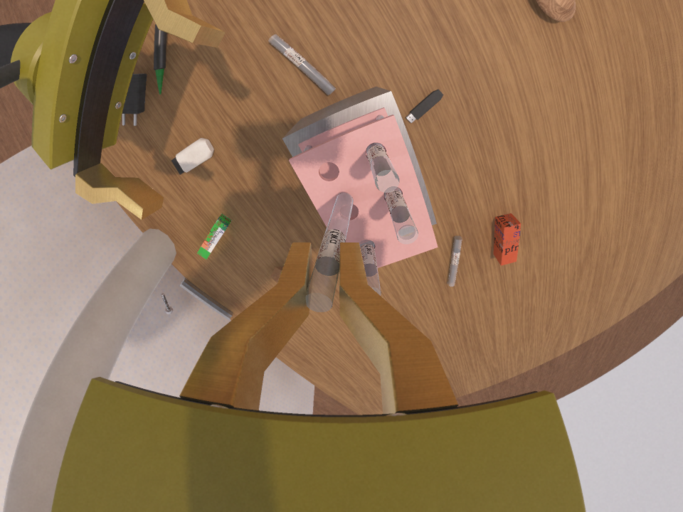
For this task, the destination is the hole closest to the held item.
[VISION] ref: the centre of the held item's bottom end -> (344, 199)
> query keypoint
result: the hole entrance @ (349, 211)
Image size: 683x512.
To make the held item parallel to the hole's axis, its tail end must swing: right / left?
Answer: right
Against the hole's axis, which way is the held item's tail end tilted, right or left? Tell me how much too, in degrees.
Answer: 7 degrees left
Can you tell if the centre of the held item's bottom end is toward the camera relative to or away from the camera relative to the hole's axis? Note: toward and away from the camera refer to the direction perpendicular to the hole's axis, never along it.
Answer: toward
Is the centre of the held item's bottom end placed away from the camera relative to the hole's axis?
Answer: no
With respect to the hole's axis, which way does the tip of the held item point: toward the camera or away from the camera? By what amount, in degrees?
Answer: 1 degree toward
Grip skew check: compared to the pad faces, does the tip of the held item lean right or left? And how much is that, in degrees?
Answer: 7 degrees right
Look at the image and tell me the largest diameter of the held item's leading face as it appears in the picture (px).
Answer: 16
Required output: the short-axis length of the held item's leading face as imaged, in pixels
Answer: 14
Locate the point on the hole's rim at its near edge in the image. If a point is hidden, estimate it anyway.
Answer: (349, 203)
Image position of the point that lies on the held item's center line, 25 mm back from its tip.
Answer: (339, 221)
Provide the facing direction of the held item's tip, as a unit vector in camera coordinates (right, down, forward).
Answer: [0.12, -0.63, 0.77]
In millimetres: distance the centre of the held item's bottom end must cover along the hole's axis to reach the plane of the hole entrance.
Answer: 3.1 mm
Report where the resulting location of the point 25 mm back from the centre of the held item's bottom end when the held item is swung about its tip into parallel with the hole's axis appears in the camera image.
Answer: (345, 221)
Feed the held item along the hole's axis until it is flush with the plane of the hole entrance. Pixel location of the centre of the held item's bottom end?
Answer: (344, 197)
